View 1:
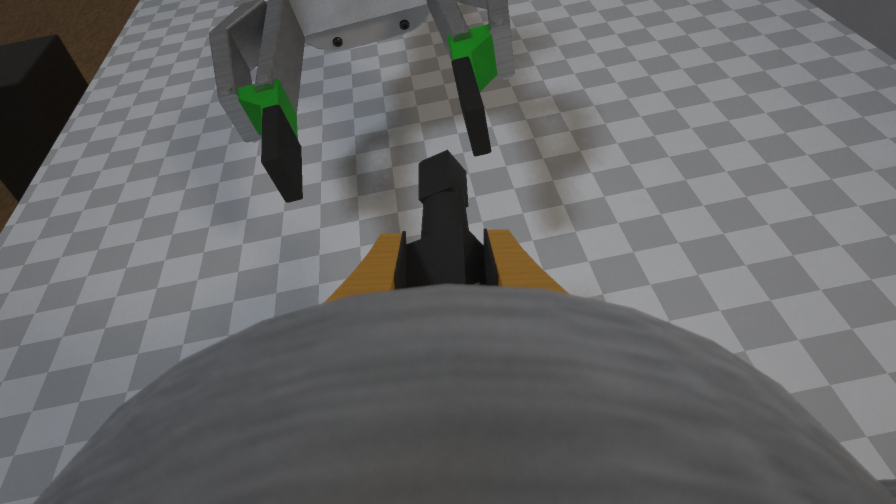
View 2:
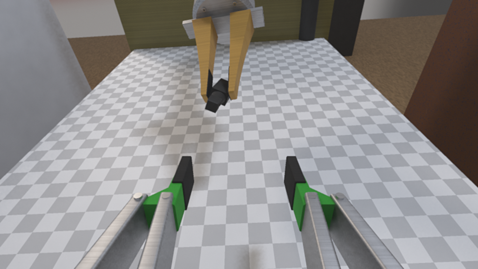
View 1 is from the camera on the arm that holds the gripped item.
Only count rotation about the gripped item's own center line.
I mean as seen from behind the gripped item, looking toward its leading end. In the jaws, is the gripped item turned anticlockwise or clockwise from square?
anticlockwise
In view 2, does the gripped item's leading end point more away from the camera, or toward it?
toward
